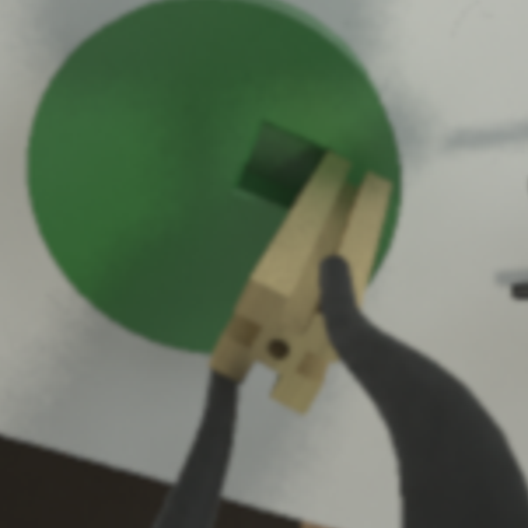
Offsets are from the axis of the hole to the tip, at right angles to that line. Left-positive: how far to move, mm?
17.8 mm
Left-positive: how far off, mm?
-17.8 mm
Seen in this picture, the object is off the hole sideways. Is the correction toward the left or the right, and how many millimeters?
Toward the left, 17.8 mm
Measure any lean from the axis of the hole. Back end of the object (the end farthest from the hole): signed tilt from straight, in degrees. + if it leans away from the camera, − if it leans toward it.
-3°
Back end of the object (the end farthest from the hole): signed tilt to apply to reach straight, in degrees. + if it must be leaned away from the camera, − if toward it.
3°
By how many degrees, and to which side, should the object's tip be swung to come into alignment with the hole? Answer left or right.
10 degrees, left
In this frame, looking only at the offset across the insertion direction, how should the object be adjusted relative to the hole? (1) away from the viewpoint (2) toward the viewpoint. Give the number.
2
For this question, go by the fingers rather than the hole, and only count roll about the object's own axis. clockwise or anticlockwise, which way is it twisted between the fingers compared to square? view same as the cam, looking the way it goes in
anticlockwise
